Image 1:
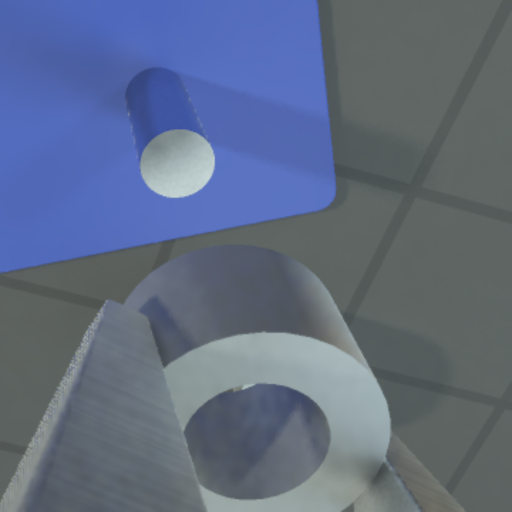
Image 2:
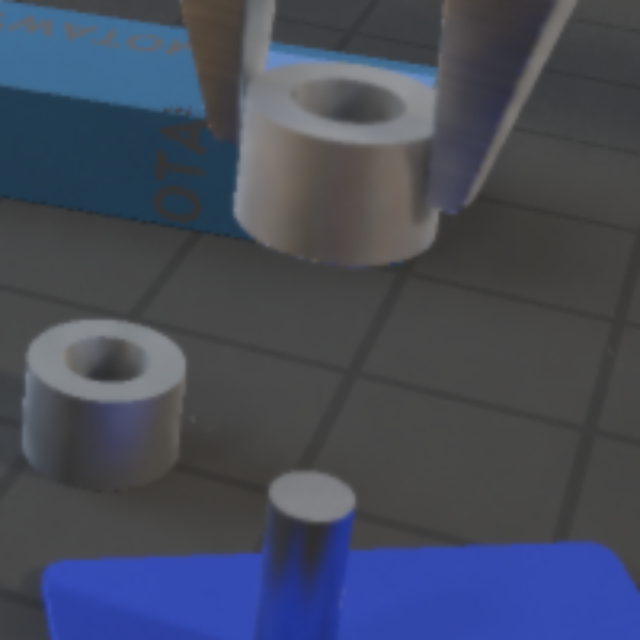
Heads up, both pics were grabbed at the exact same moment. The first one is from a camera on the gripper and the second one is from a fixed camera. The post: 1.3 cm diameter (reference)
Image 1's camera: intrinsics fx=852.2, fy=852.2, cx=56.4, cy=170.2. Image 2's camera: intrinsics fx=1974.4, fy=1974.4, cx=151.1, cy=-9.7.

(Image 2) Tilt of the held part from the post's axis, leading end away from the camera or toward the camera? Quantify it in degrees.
0 deg
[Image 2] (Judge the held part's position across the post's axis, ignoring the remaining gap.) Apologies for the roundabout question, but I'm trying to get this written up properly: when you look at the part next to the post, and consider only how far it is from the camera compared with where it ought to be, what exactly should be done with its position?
Move it closer to the camera
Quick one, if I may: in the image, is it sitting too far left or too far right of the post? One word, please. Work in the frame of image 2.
left
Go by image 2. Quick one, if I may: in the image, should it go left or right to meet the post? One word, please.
right
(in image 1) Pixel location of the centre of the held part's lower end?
(224,342)
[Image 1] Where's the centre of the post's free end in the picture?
(177,164)
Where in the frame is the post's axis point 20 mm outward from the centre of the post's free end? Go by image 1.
(194,216)
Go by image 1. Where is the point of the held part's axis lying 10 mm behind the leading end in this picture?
(239,391)
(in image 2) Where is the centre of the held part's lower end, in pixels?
(334,219)
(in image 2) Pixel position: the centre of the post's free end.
(312,495)
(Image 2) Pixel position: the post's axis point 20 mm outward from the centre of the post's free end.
(326,380)
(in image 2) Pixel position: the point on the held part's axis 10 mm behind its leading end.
(342,157)
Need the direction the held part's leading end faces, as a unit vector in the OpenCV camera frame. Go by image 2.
[-0.08, 0.94, 0.34]
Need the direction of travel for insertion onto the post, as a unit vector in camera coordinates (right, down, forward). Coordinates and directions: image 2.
[-0.08, 0.94, 0.34]
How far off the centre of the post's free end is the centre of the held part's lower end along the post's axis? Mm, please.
43 mm
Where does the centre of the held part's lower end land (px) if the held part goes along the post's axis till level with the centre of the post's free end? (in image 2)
(304,470)
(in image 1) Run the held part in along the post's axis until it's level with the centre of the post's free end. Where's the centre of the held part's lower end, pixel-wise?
(181,198)
